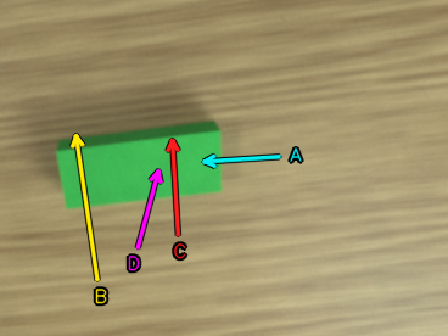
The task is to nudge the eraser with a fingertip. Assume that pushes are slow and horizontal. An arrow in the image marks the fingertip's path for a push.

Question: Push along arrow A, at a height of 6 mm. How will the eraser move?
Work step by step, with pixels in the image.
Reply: The push goes from (279, 156) to (204, 161).
In the image, it goes mostly left.
The center of mass is at (139, 165).
The push's line passes through the center of mass.
Pushing left, through the center of mass, slides it with almost no turn.
Answer: It slides along with almost no turn.
